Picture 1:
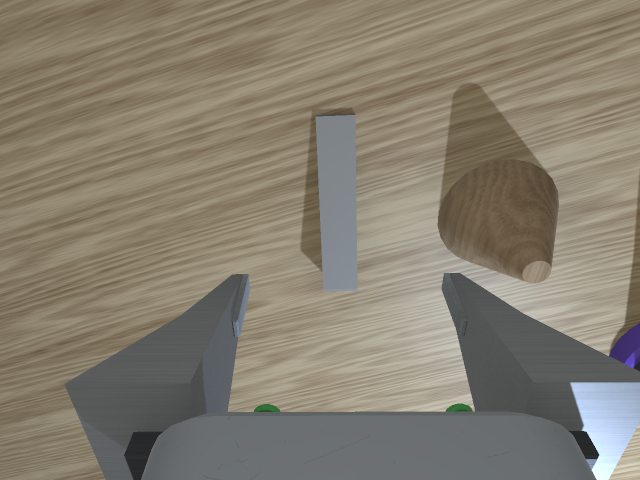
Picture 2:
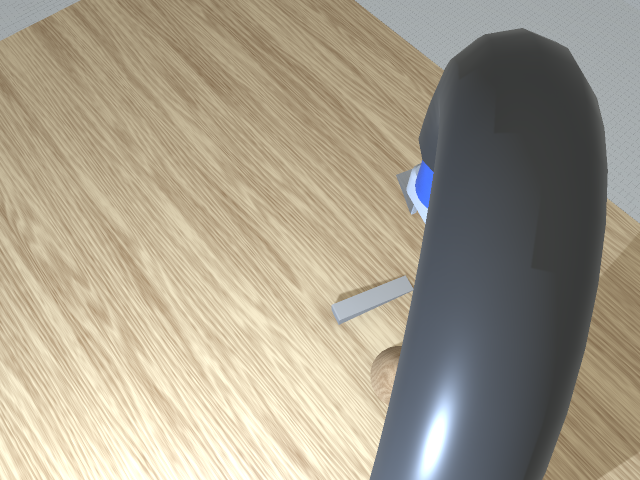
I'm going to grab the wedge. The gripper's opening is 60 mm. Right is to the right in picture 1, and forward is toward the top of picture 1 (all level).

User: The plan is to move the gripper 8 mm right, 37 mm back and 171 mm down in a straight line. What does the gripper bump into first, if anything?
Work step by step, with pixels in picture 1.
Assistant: Path of the gripper's tip: (345, 281) to (344, 174)
Height above the table: 159 mm to -12 mm
After 163 mm, a finger hits the table at (391, 173).
Answer: The table
